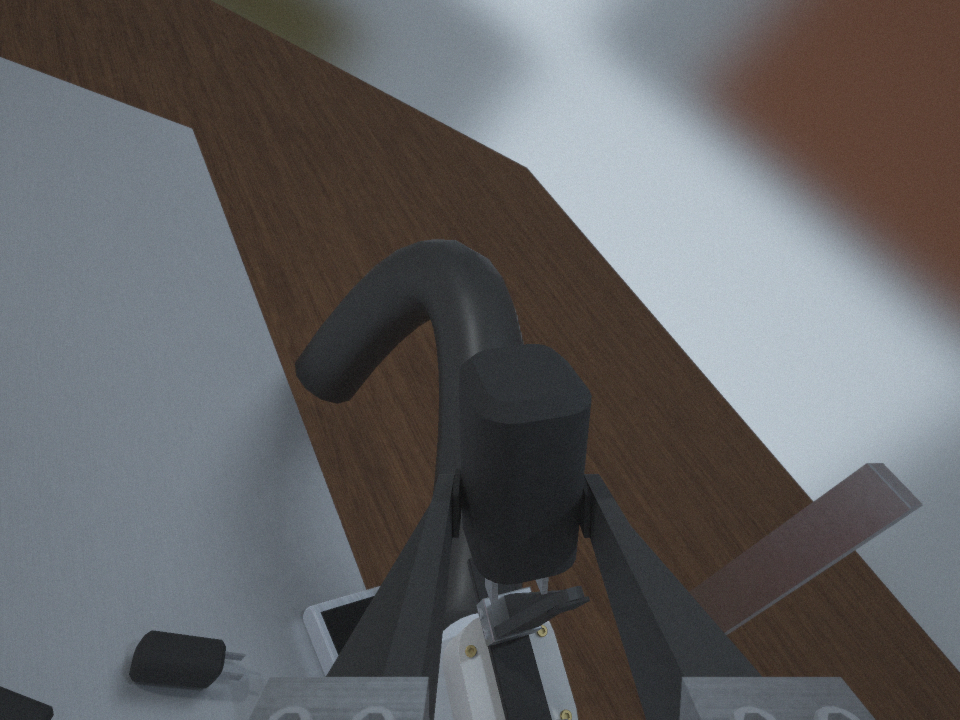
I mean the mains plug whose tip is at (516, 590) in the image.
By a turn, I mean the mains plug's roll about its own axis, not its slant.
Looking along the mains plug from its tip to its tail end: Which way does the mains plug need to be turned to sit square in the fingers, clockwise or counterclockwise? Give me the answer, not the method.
counterclockwise
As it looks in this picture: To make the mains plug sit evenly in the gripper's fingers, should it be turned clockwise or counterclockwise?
clockwise
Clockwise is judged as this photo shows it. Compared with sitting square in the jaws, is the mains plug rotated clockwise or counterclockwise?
counterclockwise
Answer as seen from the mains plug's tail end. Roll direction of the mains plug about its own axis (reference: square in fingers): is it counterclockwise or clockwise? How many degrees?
counterclockwise, 15°
